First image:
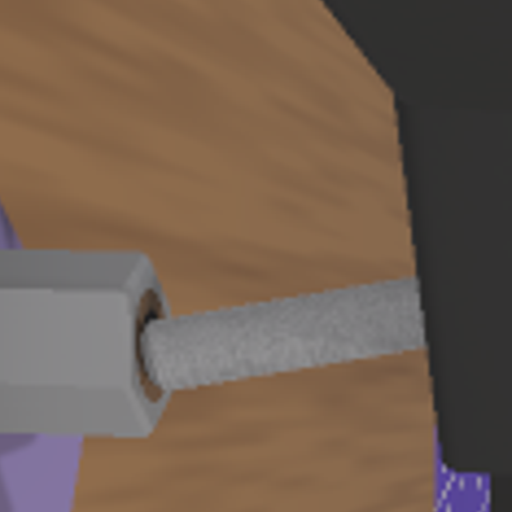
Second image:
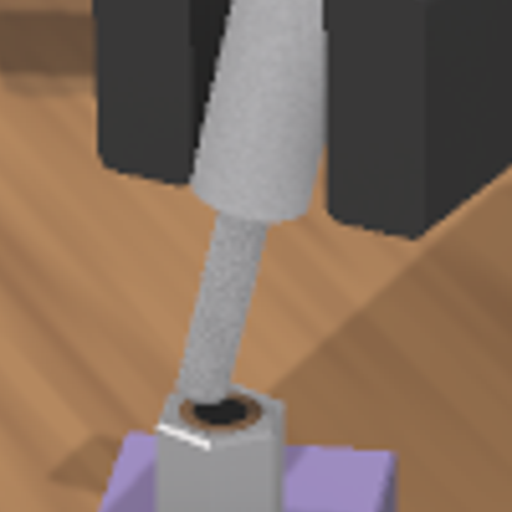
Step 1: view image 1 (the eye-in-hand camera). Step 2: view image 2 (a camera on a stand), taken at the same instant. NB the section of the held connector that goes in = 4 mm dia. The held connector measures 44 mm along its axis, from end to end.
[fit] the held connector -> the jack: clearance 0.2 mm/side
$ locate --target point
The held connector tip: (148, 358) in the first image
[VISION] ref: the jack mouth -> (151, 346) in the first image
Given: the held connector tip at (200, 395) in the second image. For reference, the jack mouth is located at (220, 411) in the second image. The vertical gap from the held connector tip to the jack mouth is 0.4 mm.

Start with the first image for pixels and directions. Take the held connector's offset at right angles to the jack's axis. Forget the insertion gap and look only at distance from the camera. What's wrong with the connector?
Too close to the camera.

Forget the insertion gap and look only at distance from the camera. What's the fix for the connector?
Move it away from the camera.

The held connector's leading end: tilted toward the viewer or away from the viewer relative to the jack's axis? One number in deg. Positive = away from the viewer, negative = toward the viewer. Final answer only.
-5

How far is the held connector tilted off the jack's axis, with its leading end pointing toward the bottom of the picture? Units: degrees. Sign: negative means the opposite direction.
11
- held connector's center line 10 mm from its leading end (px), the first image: (318, 329)
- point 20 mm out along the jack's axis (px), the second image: (221, 181)
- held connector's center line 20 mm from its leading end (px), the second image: (255, 169)
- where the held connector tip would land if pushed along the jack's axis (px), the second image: (200, 400)
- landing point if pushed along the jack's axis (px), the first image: (141, 357)
